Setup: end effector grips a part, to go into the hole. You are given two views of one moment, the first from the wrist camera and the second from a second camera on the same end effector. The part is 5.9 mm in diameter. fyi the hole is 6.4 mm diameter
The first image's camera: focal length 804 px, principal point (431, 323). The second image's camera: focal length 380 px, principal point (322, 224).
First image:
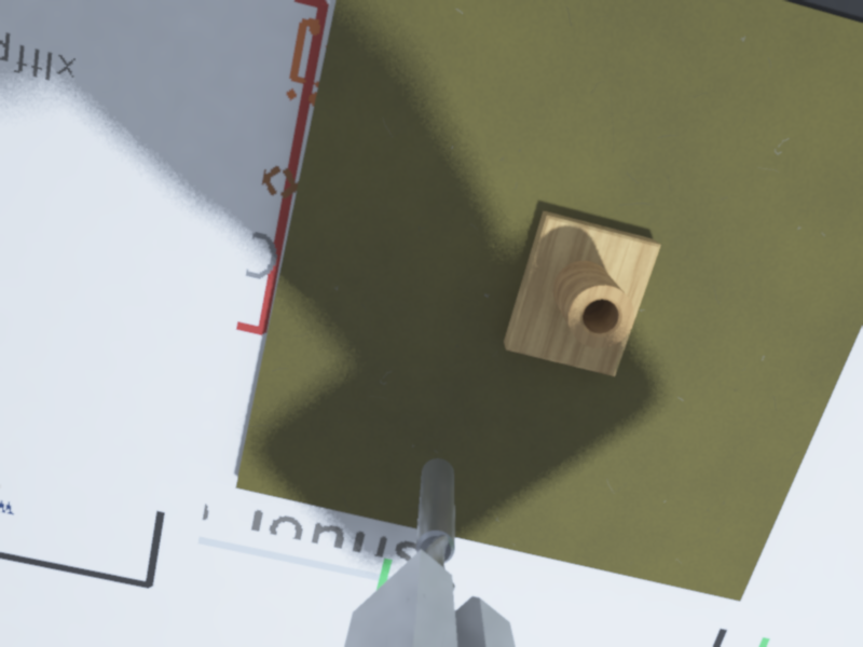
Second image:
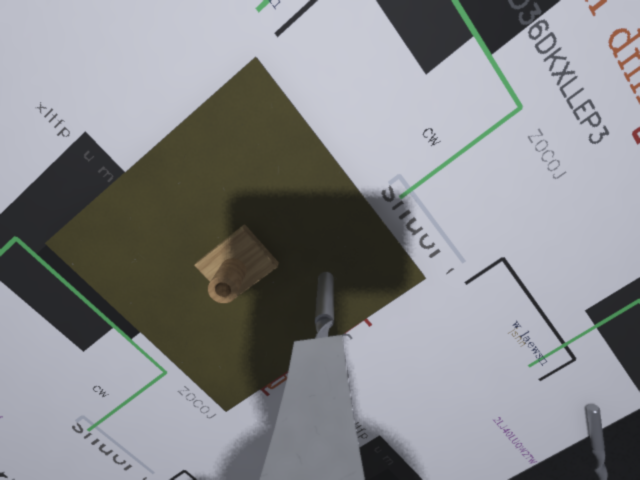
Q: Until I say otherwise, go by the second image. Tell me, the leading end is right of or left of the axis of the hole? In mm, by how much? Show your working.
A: Leading end at (325, 278), hole at (222, 290)
Gap along the axis ≈ 1.5 mm
Pushed straight in, it lands at (325, 276)
Its miss has a component of 96.1 px right
Scale that way ≈ 2.57 px/mm
Offset = 96.1 / 2.57 = 37.4 mm
Answer: Right, 37.4 mm

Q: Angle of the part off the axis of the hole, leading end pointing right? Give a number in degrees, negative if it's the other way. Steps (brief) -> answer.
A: Leading end at (325, 278)
30 mm back along its center line: (324, 326)
If it were straight, that would be at (326, 320)
The difference has a component of 0.7 px left
At about 3.2 px/mm, that's 0.7 / 3.2 = 0.2 mm
Its rear end leans asin(0.2 / 30) = 0° that way
Answer: 0

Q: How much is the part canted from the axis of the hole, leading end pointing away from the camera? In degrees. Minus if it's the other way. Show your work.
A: If it were straight, the part would be seen about 26° from end-on
It's seen about 30° from end-on
Its rear end leans 30 - 26 = 4° farther from the camera, so its leading end points closer to the camera
Answer: -4

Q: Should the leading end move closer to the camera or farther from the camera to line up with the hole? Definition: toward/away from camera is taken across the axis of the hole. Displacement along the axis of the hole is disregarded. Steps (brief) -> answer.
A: The second image: leading end at (325, 278), hole at (222, 290)
The first image: leading end at (437, 472), hole at (601, 317)
Let g be the gap along the axis, d the offset away from the second image's camera, and s the offset to the right in the second image
s ≈ 37.3 mm
In the second image it looks -20.7 mm out along the axis: 0.51 g + 0.83 d - 0.2 s = -20.7
In the first image it looks 7.5 mm out along the axis: 0.36 g - 0.91 d - 0.22 s = 7.5
Solving: g = 1.3 mm, d = -16.7 mm
Answer: Farther
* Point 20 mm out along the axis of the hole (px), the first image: (627, 356)
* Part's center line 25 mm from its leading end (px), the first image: (435, 539)
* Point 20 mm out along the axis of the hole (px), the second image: (207, 317)
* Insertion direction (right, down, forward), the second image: [0.00, -0.30, 0.95]
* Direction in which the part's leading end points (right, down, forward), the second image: [0.03, -0.37, 0.93]
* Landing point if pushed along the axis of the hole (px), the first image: (437, 468)
